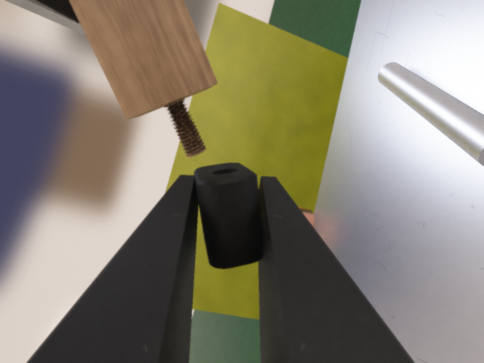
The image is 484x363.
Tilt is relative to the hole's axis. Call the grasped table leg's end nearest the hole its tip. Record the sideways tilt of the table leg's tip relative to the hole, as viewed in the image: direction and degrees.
Right, 15°
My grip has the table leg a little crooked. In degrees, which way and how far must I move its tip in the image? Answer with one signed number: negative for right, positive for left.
15°
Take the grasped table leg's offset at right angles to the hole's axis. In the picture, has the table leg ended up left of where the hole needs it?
Yes
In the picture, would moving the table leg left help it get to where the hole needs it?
No
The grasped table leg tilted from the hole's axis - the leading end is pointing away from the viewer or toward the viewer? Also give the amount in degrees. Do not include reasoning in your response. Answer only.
Away, 5 degrees
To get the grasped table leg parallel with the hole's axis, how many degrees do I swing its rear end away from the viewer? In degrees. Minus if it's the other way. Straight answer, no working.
+5
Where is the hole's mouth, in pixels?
(225,171)
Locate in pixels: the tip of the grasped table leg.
(196,153)
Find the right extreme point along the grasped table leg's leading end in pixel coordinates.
(206,149)
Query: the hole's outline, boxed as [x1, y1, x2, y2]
[212, 168, 237, 174]
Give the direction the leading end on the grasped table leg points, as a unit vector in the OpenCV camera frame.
[0.35, 0.88, 0.32]
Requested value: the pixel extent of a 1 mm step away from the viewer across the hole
0.7
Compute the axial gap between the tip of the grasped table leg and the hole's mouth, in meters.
0.0058 m
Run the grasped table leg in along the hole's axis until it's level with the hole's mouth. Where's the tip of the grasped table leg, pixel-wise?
(199,173)
